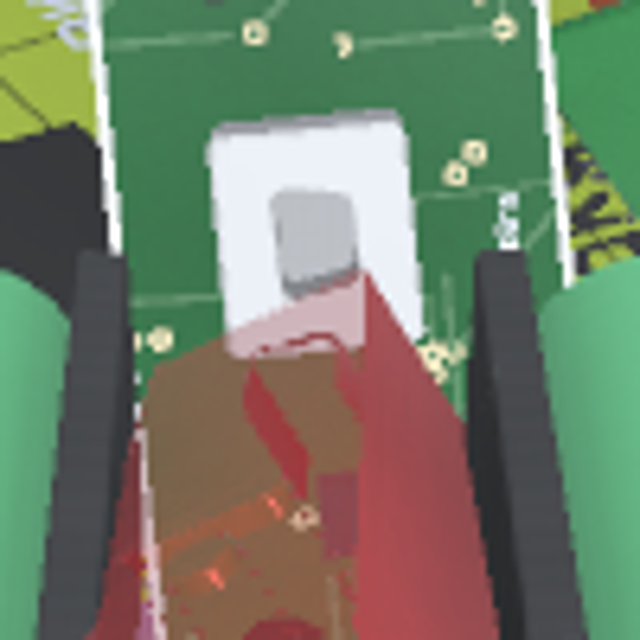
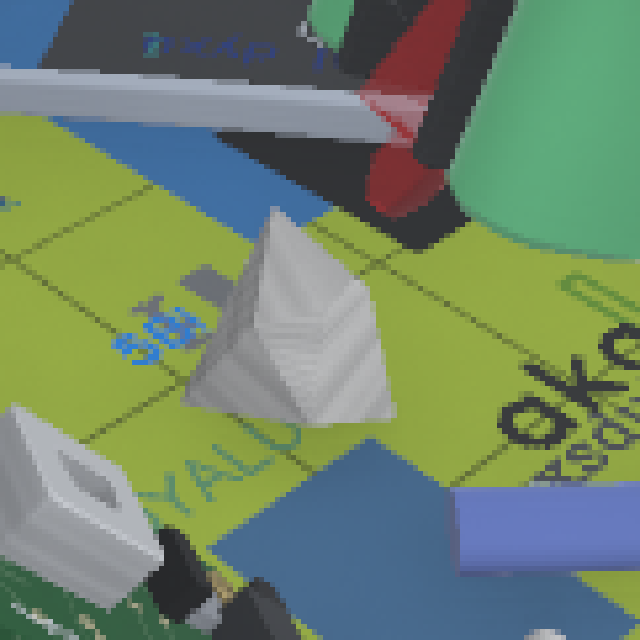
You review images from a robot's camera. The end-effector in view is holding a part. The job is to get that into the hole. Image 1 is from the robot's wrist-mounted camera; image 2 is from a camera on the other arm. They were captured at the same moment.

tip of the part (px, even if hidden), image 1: (322,368)
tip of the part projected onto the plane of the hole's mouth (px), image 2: (91,481)
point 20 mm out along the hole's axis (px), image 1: (319,304)
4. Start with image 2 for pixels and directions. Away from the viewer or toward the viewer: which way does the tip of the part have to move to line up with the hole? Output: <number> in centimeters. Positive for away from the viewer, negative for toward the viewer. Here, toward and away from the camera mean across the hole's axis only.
0.00
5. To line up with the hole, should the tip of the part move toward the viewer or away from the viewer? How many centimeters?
0.00 cm
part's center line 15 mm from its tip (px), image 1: (311,488)
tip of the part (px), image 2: (380,208)
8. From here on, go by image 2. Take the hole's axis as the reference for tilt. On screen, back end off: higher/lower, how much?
Higher, 8°
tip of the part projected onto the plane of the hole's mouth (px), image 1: (316,242)
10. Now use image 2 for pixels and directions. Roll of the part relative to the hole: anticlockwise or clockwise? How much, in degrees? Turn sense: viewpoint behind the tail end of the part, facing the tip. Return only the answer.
24 degrees anticlockwise
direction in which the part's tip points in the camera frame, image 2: [-0.60, 0.74, 0.29]
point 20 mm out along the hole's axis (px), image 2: (249,331)
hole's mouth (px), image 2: (91,481)
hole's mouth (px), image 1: (316,242)
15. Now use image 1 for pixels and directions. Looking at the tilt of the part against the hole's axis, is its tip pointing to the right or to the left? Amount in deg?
3 degrees right
